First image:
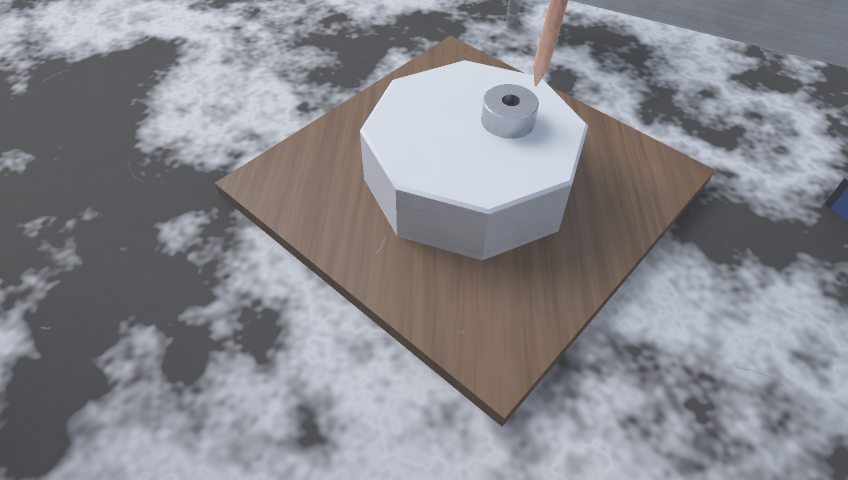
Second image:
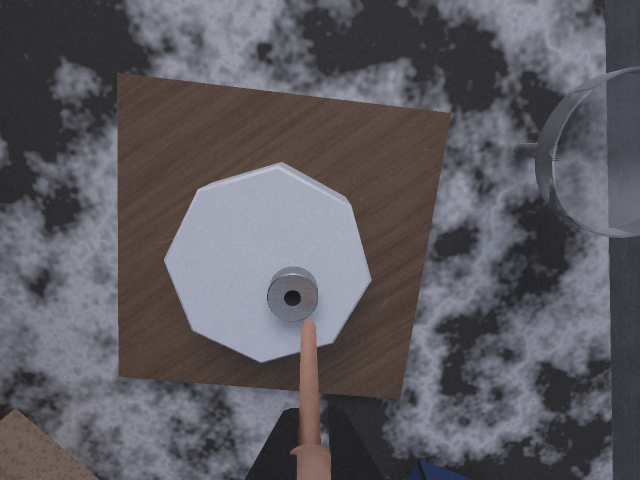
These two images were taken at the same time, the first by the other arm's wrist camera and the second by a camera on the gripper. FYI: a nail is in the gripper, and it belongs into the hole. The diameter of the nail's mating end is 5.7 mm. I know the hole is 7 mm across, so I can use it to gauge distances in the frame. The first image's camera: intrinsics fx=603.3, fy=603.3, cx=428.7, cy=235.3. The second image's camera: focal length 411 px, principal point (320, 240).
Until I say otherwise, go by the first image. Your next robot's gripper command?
Tilt the nail's tail end 4° left, pivoting on its tip. Move the nail 8.0 mm left and 3.4 mm toward the camera. Then slide it straight in.
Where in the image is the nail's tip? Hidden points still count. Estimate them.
(535, 85)
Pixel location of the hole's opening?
(511, 100)
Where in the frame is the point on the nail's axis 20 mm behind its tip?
(548, 39)
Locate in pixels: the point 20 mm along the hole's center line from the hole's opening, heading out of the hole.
(518, 54)
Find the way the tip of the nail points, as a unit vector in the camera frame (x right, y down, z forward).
[-0.08, 0.60, 0.80]
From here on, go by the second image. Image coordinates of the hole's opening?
(292, 298)
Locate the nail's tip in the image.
(308, 317)
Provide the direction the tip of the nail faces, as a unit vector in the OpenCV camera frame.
[-0.03, -0.31, 0.95]
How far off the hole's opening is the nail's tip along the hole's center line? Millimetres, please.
5.5 mm
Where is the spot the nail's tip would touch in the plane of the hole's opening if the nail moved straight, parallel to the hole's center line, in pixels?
(308, 311)
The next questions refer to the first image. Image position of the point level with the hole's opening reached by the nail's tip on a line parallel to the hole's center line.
(533, 97)
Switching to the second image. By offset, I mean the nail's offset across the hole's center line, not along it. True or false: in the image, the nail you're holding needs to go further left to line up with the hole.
True
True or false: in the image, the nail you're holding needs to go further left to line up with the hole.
True
